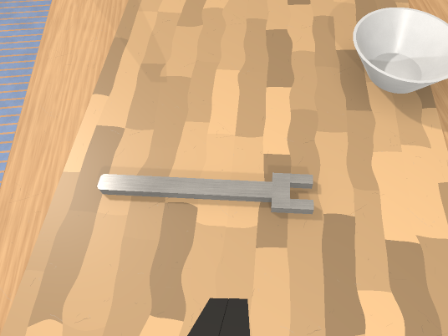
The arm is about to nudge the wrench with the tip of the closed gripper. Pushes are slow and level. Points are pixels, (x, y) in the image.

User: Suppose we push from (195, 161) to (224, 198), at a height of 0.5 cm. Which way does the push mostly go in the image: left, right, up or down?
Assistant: down

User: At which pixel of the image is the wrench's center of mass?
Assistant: (216, 189)

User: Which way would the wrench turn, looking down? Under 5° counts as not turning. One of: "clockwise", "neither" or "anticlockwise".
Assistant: neither
